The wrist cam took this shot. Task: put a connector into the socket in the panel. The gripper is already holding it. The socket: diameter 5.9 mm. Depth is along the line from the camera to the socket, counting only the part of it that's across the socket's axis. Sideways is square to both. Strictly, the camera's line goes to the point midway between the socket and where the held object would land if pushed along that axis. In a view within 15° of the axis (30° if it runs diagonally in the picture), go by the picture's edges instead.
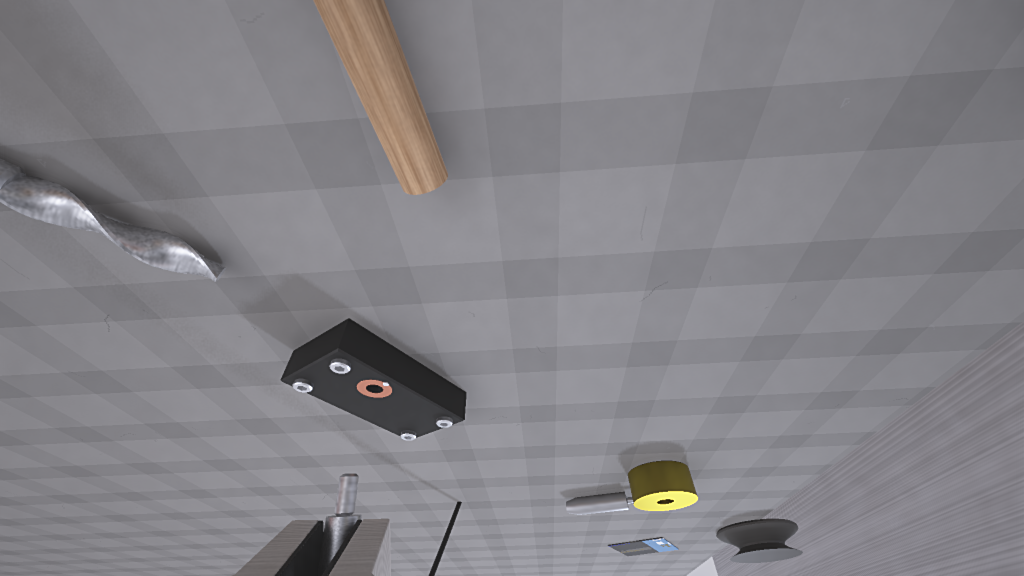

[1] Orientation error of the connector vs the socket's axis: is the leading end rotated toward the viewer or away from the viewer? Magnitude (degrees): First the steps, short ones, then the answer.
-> If it were straight, the connector would be seen about 72° from end-on
It's seen about 89° from end-on
Its tail end leans 89 - 72 = 17° away from the viewer, so its leading end points toward the viewer
=> 17° toward
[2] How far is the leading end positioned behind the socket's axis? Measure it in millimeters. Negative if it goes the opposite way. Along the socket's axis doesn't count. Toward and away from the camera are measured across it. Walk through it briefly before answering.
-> Leading end at [349, 473], socket at [374, 388]
Gap along the axis ≈ 27.8 mm
Pushed straight in, it lands at [371, 390]
Its miss has a component of 2.4 px away from the viewer
Scale that way ≈ 1.45 px/mm
Offset = 2.4 / 1.45 = 1.7 mm
=> 1.7
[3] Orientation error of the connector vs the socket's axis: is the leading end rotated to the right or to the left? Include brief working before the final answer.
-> Leading end at [349, 473]
10 mm back along its center line: [344, 511]
If it were straight, that would be at [340, 510]
The difference has a component of 4.7 px to the right
At about 3.68 px/mm, that's 4.7 / 3.68 = 1.3 mm
Its tail end leans asin(1.3 / 10) = 7° that way, so its leading end points to the left
=> left
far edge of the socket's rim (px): [373, 392]
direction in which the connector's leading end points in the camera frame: [-0.03, -0.90, 0.43]
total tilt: 19°
